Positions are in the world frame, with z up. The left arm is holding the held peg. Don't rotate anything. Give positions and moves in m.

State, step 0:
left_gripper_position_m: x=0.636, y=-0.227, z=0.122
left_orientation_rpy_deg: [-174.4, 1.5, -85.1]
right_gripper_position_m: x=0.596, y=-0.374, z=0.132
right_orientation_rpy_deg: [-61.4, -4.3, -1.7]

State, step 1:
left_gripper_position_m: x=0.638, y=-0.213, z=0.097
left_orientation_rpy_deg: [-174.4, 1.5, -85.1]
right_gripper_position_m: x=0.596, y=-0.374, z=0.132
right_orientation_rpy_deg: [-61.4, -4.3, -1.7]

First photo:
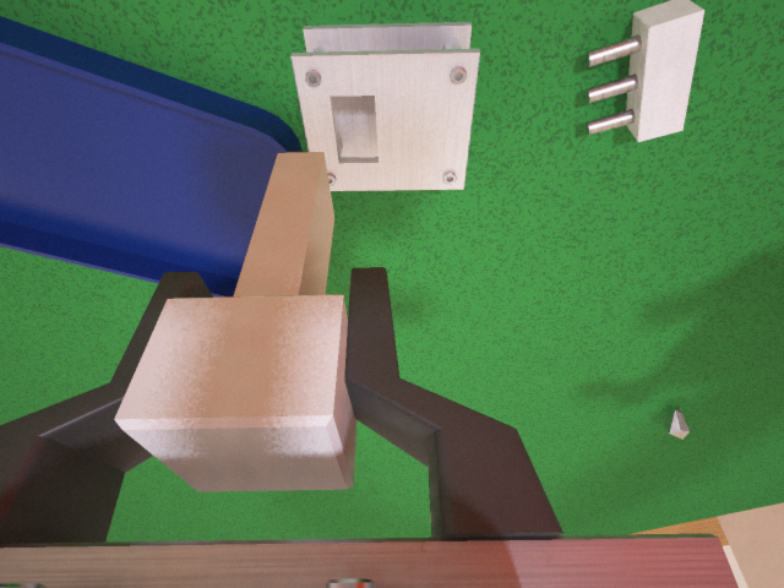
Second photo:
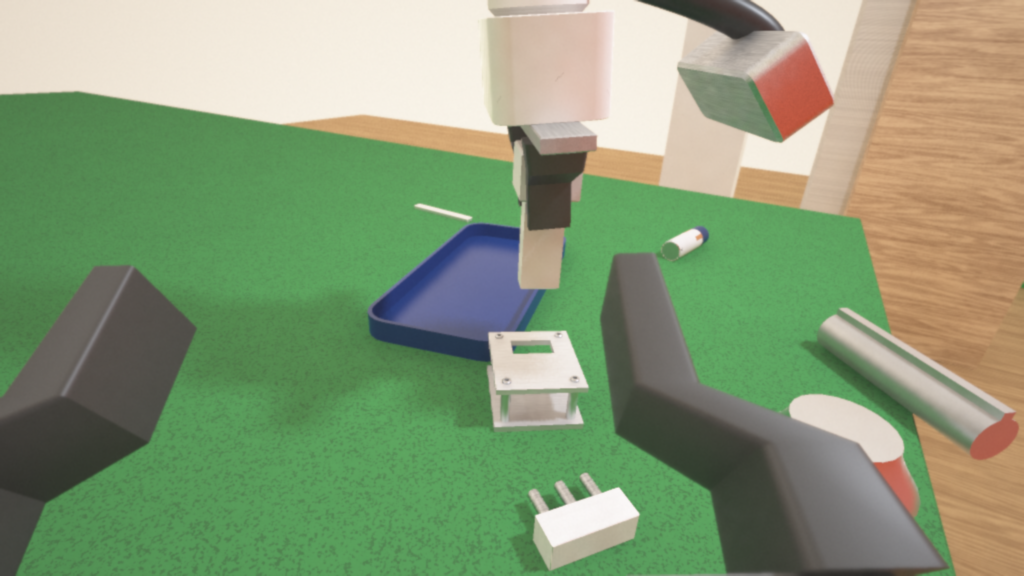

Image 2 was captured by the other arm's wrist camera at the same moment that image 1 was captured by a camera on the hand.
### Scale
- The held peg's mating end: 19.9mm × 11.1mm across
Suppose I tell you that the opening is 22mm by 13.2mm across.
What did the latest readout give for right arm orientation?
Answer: [-61.4, -4.3, -1.7]
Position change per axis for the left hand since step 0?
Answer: x=0.002, y=0.014, z=-0.025
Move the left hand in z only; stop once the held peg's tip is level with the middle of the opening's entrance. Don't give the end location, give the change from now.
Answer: x=0.000, y=0.000, z=-0.032
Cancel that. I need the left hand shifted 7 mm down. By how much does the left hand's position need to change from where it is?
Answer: x=0.000, y=0.000, z=-0.007
